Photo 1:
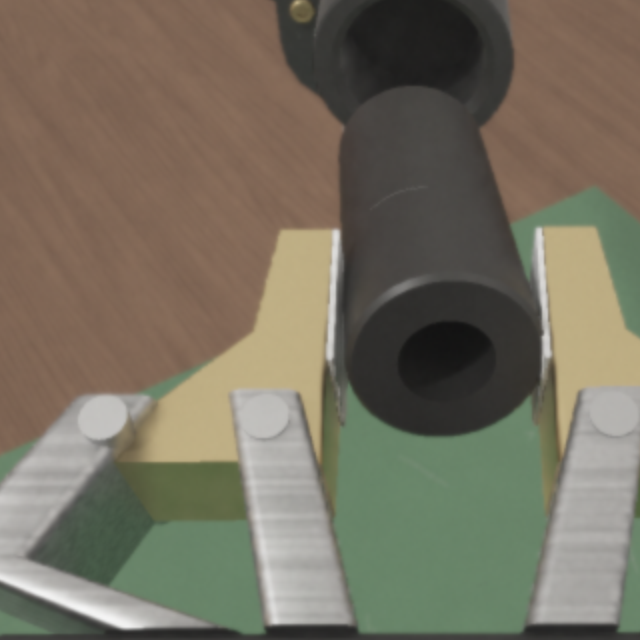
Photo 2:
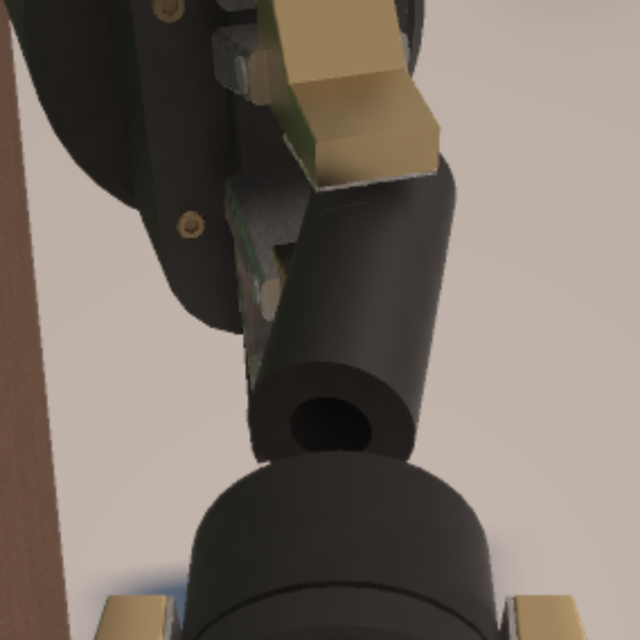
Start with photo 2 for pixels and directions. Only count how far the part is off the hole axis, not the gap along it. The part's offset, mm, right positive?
-1.1 mm
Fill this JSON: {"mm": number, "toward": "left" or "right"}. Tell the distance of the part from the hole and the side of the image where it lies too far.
{"mm": 1.1, "toward": "left"}
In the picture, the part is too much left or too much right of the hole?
Too much left
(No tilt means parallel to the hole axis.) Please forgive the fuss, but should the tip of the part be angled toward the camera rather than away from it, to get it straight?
Yes
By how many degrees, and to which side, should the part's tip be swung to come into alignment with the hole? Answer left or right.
8.8 degrees, right
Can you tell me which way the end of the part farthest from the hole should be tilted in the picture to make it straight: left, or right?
Left
